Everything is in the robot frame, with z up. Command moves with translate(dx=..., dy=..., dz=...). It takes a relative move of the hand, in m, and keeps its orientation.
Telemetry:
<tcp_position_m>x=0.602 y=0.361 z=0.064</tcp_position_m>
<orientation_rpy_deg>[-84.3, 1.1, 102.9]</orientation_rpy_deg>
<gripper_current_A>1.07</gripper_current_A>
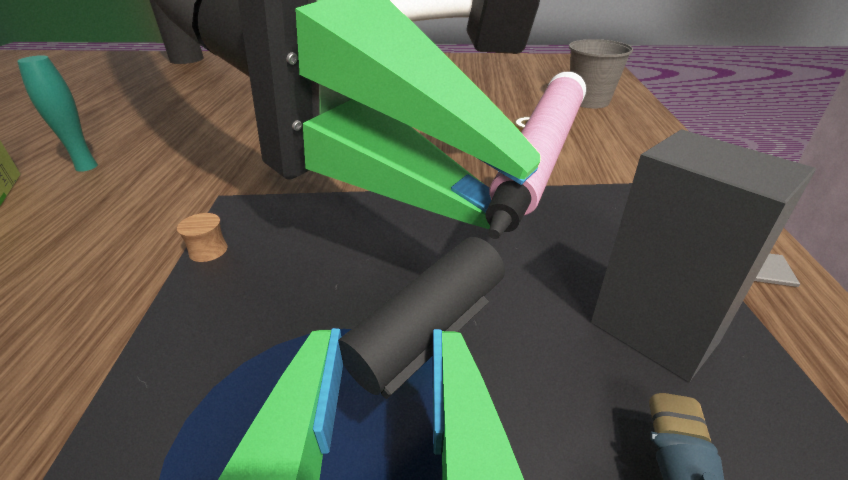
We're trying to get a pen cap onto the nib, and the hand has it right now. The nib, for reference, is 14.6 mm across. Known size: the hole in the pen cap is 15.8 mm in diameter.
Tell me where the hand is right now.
x=0.602 y=0.361 z=0.064
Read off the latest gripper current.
1.07 A
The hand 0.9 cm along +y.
translate(dx=0.000, dy=0.009, dz=0.000)
